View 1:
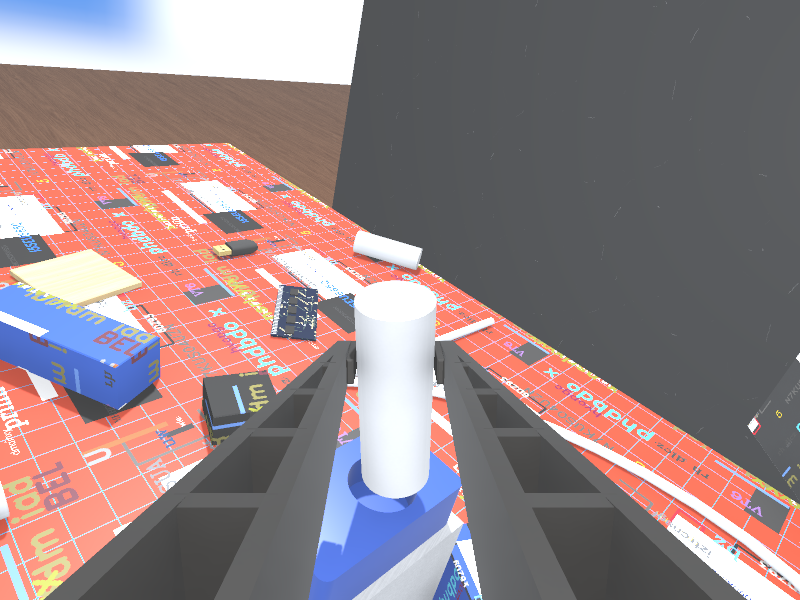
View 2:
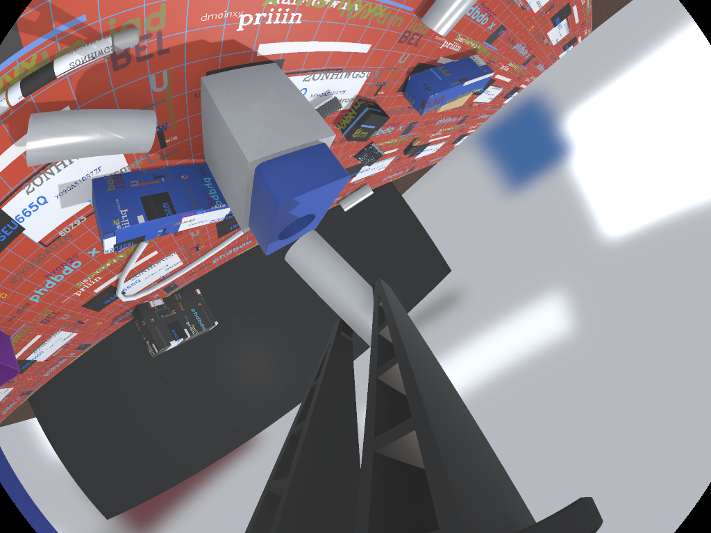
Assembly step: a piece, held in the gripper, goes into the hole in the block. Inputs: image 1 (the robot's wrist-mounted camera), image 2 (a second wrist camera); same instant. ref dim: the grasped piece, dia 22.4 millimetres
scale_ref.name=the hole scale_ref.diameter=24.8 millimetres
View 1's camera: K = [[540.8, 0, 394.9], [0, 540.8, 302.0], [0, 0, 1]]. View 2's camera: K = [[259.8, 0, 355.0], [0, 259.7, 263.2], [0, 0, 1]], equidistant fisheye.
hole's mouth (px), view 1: (382, 482)
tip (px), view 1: (395, 470)
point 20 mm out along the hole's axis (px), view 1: (394, 440)
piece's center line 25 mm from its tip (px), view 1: (395, 413)
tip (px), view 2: (300, 245)
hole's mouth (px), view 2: (296, 227)
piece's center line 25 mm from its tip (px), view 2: (333, 279)
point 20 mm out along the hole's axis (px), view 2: (316, 257)
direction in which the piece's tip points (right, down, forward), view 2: [-0.71, -0.70, 0.07]
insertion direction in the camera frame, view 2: [-0.56, -0.83, 0.02]
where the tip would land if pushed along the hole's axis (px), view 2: (290, 229)
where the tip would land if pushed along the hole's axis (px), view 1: (389, 492)

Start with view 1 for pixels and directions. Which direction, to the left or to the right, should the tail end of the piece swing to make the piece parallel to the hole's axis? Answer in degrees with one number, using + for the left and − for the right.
-11

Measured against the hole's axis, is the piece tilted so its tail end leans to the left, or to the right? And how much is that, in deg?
11° left

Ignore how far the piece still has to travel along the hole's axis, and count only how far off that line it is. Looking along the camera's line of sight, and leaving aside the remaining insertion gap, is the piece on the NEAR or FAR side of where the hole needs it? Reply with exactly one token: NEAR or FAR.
NEAR

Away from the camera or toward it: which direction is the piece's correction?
Away from the camera.
